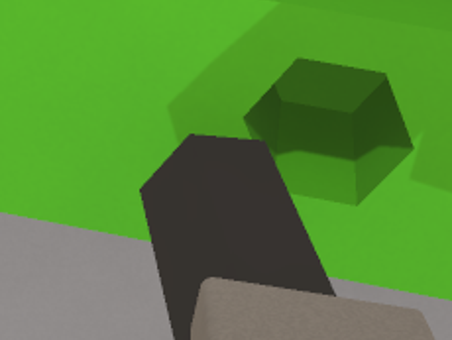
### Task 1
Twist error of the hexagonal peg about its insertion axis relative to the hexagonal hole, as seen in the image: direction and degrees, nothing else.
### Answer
clockwise 3°
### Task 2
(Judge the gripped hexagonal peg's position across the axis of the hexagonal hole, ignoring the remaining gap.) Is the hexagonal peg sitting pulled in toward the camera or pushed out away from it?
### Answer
Pushed out away from the camera, 5 mm.
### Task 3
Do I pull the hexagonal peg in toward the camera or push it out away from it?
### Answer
Pull it in toward the camera, 5 mm.
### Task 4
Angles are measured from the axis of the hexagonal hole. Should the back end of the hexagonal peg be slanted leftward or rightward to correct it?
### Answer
It should be slanted leftward.
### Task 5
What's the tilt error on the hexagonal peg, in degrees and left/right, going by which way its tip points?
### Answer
17° left
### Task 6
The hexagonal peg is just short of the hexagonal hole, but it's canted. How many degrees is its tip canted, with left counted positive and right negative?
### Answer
+17°
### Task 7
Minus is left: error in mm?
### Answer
-12 mm
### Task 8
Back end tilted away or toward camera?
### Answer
away
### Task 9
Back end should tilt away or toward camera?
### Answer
toward
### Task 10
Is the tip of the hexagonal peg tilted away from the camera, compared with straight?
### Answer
No
